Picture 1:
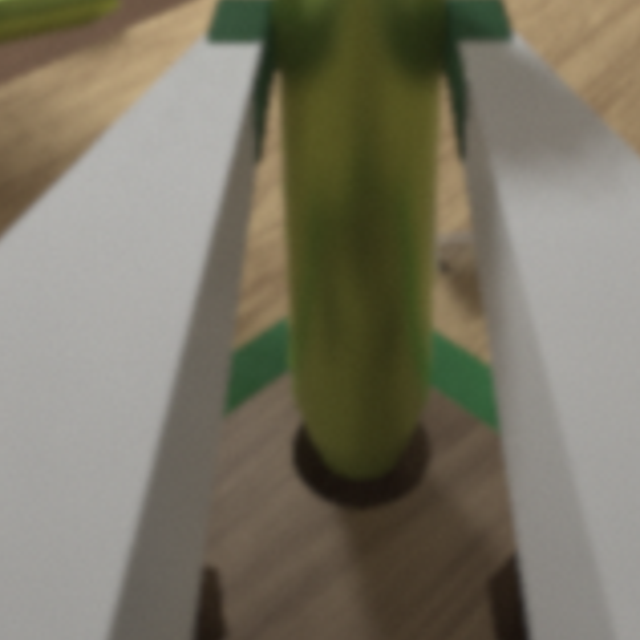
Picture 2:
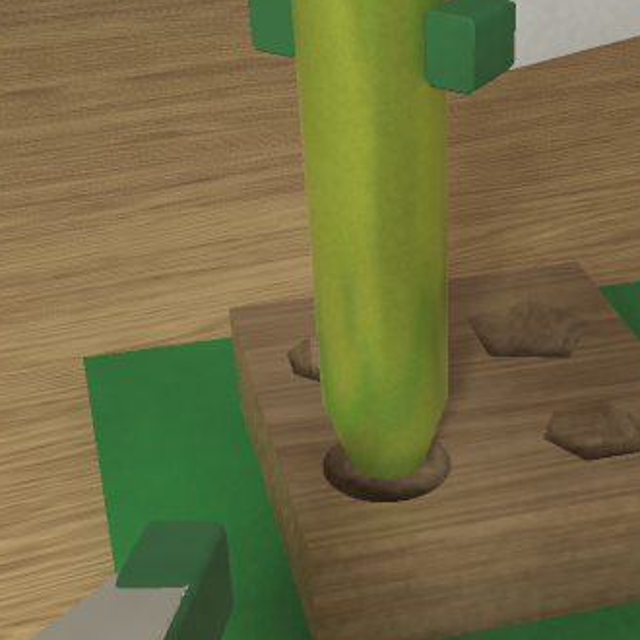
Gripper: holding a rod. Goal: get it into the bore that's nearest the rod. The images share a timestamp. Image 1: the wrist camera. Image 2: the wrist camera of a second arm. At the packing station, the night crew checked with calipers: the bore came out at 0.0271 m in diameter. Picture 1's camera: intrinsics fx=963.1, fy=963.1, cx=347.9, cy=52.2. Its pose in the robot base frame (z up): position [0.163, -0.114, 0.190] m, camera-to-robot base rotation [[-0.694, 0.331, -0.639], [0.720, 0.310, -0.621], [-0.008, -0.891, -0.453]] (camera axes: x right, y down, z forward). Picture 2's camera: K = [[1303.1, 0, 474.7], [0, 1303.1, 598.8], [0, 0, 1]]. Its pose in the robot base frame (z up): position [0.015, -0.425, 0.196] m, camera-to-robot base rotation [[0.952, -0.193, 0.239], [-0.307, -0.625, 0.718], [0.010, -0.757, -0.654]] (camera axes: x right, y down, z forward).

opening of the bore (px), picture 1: (360, 448)
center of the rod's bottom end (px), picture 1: (360, 443)
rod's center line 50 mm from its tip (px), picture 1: (360, 233)
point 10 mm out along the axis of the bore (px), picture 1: (360, 410)
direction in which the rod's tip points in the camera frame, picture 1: [0.01, 0.89, 0.45]
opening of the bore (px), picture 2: (387, 464)
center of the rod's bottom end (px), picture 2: (387, 457)
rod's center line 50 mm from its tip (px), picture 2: (378, 232)
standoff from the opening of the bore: 1.6 mm
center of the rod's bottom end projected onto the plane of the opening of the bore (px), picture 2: (387, 463)
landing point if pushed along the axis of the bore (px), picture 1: (360, 449)

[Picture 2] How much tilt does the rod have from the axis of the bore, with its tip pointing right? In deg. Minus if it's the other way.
0

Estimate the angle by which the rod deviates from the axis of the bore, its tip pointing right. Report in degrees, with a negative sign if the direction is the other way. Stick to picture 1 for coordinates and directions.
0
